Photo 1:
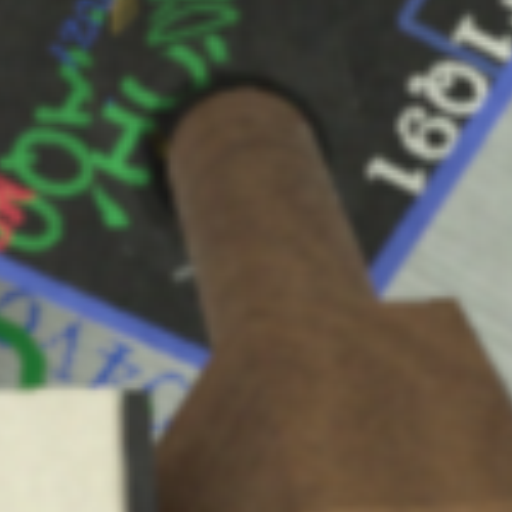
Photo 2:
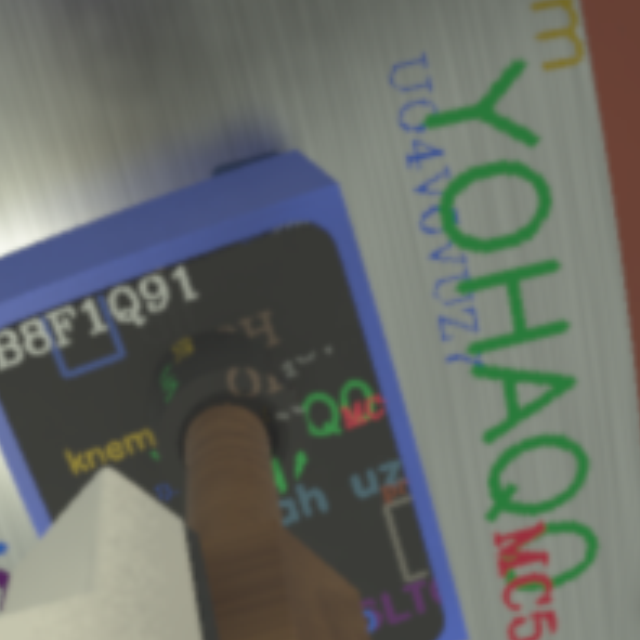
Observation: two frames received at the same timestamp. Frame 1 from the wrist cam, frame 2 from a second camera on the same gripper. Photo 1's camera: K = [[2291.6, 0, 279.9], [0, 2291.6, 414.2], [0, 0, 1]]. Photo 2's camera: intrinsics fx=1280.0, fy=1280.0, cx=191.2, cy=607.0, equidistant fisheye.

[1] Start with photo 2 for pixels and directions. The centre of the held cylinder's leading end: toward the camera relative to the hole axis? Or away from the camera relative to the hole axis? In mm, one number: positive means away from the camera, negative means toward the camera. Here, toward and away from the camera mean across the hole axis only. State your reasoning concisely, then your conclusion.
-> Photo 2: tip at (226, 443), hole at (233, 442)
Photo 1: tip at (242, 160), hole at (231, 165)
Let g be the gap along the axis, d the offset away from photo 2's camera, and s the offset to the right in photo 2
s ≈ -0.9 mm
In photo 2 it looks -0.1 mm out along the axis: 0.38 g + 0.92 d + 0.01 s = -0.1
In photo 1 it looks -0.2 mm out along the axis: 0.43 g - 0.55 d + 0.71 s = -0.2
Solving: g = 0.6 mm, d = -0.3 mm
So: -0.3

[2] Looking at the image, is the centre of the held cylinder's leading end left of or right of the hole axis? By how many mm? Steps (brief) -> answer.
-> Tip at (226, 443), hole at (233, 442)
Gap along the axis ≈ 0.6 mm
Pushed straight in, it lands at (226, 441)
Its miss has a component of 7.1 px left
Scale that way ≈ 7.61 px/mm
Offset = 7.1 / 7.61 = 0.9 mm
So: left, 0.9 mm
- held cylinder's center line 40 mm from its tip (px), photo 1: (325, 410)
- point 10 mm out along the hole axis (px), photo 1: (240, 226)
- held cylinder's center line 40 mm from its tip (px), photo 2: (241, 590)
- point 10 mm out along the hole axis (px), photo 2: (243, 471)
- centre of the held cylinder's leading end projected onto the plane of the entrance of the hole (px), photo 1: (241, 157)

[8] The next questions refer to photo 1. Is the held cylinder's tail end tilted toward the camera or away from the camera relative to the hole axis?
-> toward

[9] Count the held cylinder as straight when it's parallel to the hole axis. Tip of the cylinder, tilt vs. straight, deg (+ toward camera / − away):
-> -3°
